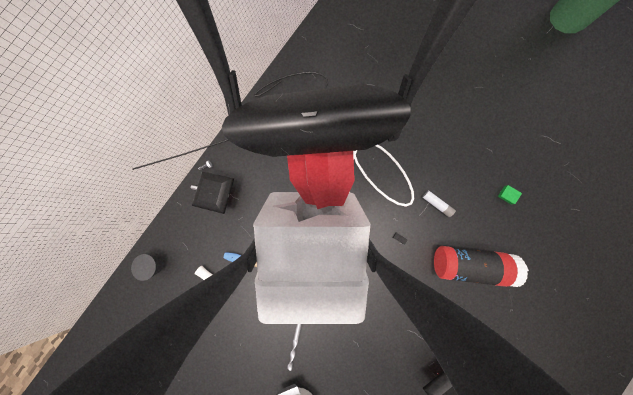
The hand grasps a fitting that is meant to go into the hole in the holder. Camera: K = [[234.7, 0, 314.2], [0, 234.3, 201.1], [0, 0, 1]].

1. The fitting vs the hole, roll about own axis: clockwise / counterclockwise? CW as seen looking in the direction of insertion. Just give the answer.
clockwise

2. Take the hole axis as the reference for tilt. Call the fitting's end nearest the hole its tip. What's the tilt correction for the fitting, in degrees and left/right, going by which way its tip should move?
5° left

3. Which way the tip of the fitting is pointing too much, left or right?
It points too much to the right.

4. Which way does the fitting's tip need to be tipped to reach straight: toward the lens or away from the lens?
Away from the lens, by 4°.

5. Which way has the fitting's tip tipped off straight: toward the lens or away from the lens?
Toward the lens, by 4°.
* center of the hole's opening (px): [312, 206]
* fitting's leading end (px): [326, 202]
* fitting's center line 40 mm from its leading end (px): [319, 108]
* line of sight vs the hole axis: 69°
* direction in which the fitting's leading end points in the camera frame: [0.08, 0.96, 0.27]
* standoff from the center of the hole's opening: 1.8 mm
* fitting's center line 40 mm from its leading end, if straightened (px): [328, 108]
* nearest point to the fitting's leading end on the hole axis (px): [312, 202]
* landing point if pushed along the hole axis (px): [326, 206]
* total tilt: 6°
